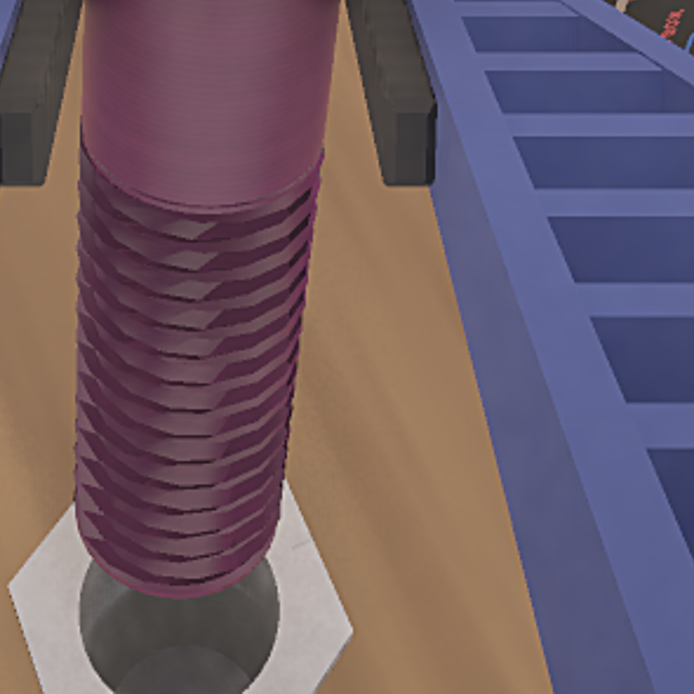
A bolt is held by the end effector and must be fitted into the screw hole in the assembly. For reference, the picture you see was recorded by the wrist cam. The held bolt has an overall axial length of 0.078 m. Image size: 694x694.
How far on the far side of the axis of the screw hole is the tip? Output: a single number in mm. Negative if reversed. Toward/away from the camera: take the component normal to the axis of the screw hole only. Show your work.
Tip at x=176, y=510, screw hole at x=179, y=607
Gap along the axis ≈ 23.7 mm
Pushed straight in, it lands at x=181, y=603
Its miss has a component of 3.8 px away from the camera
Scale that way ≈ 12.23 px/mm
Offset = 3.8 / 12.23 = 0.3 mm
=> 0.3
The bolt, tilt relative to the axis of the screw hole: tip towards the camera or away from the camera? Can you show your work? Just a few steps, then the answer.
If it were straight, the bolt would be seen about 18° from end-on
It's seen about 37° from end-on
Its back end leans 37 - 18 = 19° away from the camera, so its tip points towards the camera
=> Towards
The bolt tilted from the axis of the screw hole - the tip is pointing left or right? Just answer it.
Left
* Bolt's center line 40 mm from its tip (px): x=204, y=101
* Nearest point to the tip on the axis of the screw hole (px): x=174, y=514
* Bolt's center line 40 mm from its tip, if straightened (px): x=164, y=272
